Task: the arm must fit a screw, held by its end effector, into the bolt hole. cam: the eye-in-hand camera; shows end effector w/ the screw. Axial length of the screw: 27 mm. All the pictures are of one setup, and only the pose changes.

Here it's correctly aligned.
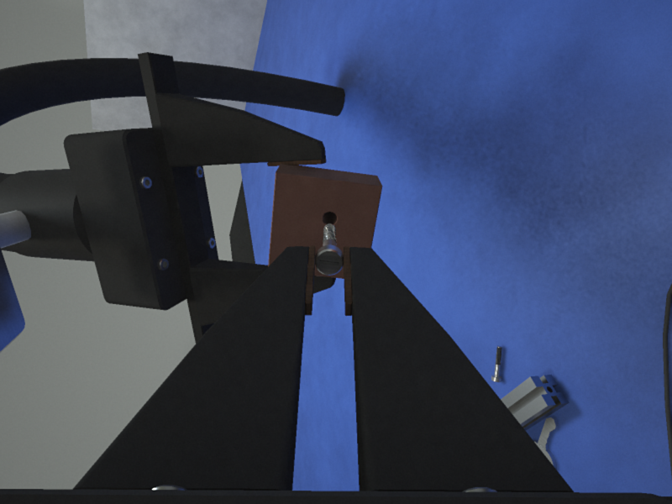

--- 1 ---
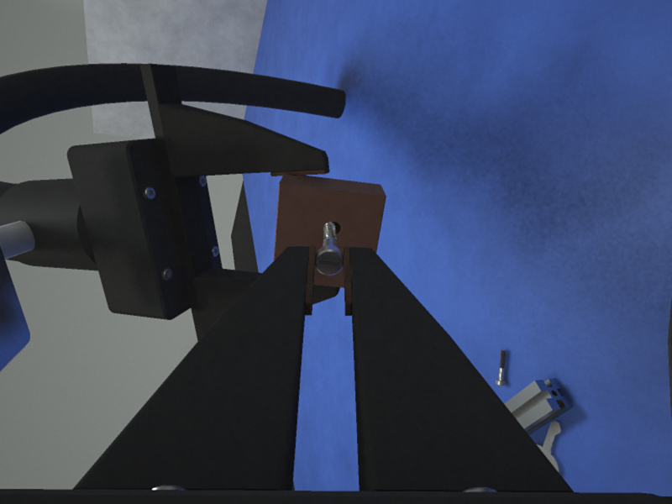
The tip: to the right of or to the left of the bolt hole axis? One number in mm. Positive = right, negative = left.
-1.4

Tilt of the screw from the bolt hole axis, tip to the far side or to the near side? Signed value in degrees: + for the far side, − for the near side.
-1.5

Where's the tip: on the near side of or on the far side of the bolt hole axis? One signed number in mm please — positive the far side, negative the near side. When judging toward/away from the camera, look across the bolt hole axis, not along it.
-3.8
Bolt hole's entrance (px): [334, 228]
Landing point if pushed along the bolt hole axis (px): [330, 218]

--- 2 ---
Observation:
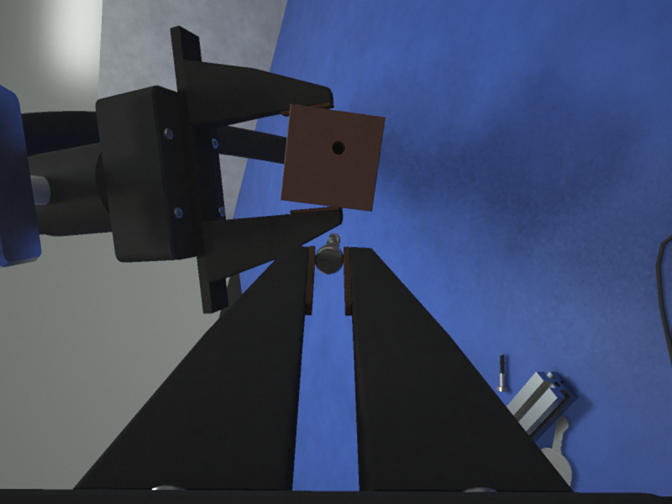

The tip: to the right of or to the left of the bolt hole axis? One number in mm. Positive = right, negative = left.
-2.7

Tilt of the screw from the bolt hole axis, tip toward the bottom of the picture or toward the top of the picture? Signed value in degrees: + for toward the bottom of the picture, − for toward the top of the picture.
-4.4

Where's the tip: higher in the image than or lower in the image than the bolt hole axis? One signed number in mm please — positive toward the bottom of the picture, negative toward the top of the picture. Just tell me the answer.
30.8
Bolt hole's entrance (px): [338, 148]
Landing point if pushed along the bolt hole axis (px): [331, 227]

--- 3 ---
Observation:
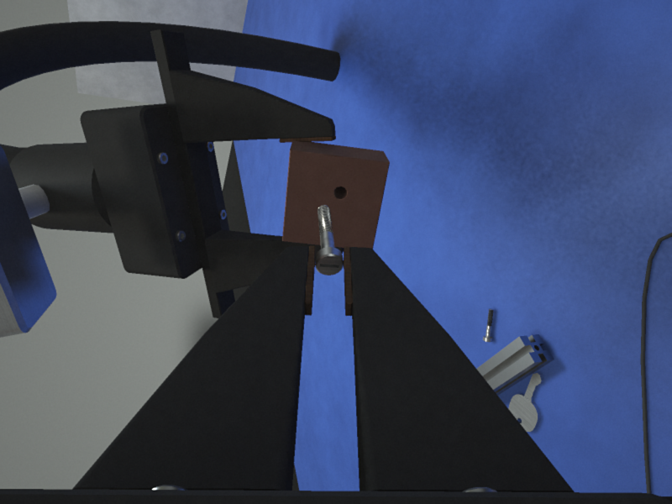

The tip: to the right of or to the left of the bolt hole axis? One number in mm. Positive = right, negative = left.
-6.1

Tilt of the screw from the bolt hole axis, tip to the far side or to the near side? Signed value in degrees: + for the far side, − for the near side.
-12.2

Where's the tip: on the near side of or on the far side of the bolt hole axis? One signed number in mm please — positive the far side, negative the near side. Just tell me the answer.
-3.4
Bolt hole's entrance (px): [340, 193]
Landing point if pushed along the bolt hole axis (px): [323, 185]

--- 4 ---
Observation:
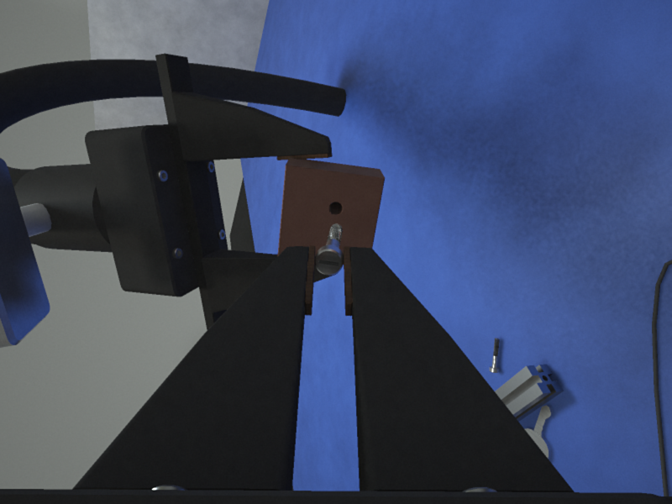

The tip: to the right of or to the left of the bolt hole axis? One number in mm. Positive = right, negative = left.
0.0

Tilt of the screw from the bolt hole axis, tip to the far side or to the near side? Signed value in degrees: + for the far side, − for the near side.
-0.1

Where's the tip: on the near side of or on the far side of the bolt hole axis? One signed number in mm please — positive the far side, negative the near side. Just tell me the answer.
0.4
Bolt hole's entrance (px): [335, 208]
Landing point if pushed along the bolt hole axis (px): [335, 209]

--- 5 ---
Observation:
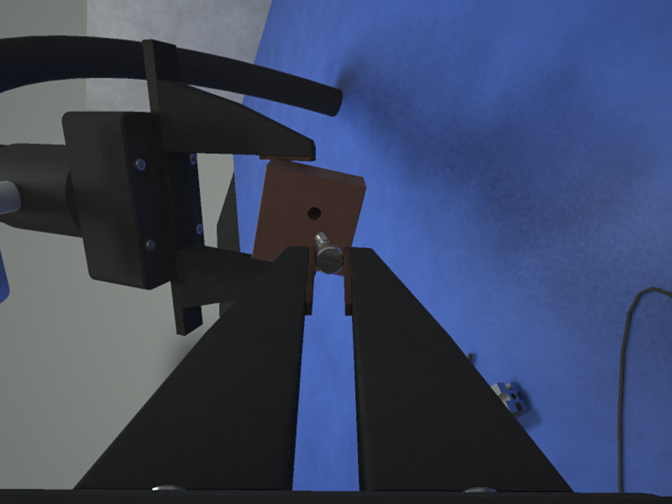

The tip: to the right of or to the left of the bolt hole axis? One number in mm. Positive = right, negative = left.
3.0

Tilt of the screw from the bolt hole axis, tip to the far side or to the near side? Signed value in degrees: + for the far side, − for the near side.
8.1

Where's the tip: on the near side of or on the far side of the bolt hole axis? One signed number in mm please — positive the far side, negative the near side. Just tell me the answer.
2.0
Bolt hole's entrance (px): [314, 213]
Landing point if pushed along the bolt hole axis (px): [322, 219]

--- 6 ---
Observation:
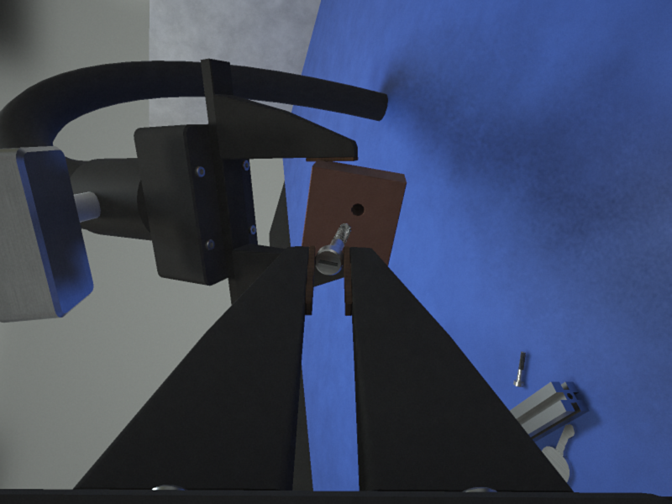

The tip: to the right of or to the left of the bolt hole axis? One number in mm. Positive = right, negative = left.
-3.0

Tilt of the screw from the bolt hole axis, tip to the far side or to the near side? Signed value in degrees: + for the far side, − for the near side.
-2.3

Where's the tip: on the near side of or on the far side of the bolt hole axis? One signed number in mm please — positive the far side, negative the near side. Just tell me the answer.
-1.3
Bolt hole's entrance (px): [358, 210]
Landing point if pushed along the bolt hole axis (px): [351, 205]

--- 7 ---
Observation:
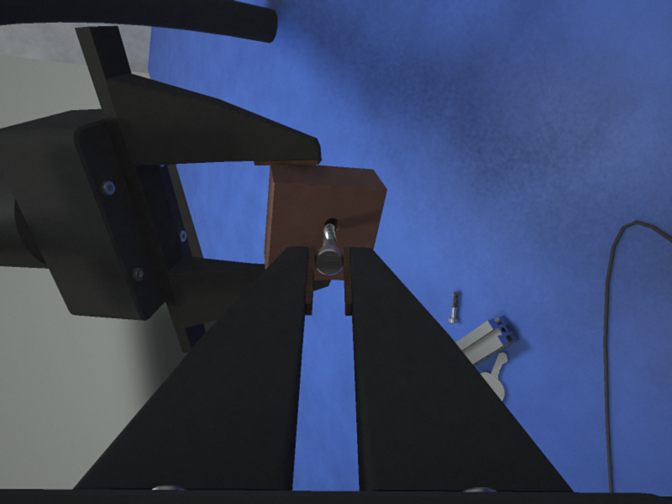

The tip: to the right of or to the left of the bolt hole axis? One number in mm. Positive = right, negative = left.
-1.3

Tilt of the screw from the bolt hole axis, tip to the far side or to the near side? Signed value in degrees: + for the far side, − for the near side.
13.5
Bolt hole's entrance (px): [332, 225]
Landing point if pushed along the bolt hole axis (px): [328, 225]
